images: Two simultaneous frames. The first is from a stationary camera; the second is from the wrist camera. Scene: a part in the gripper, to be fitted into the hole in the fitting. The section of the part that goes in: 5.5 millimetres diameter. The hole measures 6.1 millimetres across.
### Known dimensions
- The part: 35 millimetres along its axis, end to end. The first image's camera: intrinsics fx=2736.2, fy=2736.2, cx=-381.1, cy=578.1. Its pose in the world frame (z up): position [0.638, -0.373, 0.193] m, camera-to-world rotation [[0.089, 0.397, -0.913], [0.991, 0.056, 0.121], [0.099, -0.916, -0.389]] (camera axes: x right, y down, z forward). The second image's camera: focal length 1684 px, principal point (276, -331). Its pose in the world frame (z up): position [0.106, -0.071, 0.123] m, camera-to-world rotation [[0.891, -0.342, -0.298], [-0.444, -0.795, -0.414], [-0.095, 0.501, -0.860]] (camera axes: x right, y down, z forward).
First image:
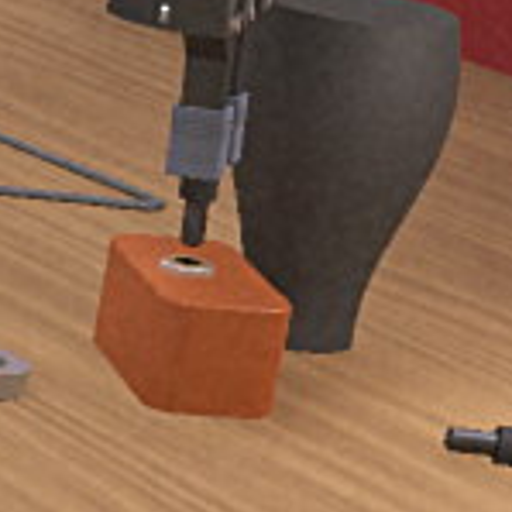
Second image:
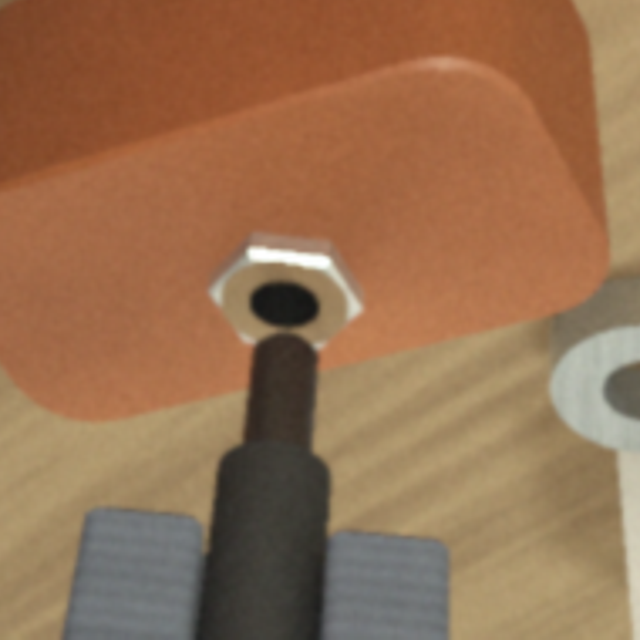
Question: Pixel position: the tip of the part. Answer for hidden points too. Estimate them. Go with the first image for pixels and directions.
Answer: (191, 244)
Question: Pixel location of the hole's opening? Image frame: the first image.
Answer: (187, 261)
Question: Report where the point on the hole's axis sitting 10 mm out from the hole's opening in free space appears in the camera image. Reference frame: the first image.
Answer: (195, 219)
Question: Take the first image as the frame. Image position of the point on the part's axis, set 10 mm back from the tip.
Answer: (197, 201)
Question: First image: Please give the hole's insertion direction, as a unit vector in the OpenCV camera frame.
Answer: [-0.10, 0.92, 0.39]
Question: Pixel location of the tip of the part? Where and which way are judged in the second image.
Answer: (286, 346)
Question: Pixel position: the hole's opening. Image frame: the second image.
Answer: (284, 304)
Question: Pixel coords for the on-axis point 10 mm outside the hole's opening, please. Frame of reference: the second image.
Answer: (272, 409)
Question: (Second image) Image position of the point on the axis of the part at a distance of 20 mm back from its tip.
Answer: (262, 593)
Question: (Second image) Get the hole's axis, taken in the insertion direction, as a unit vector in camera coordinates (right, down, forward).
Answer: [0.09, -0.50, 0.86]
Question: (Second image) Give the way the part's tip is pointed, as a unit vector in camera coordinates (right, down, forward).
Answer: [0.09, -0.55, 0.83]
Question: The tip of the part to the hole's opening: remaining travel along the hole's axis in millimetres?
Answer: 4.2 mm
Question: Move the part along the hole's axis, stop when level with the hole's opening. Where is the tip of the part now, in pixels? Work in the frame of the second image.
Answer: (291, 303)
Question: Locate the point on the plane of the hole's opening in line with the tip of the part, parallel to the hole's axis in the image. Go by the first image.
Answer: (188, 262)
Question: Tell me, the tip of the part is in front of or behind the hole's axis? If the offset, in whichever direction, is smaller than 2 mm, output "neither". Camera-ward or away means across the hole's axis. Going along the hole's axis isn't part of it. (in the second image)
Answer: neither
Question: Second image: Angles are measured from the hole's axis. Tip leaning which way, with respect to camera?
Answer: Toward the camera.
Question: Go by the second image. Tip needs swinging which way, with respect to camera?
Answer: Away from the camera.
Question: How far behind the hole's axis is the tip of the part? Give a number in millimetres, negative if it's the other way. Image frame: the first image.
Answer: -0.6
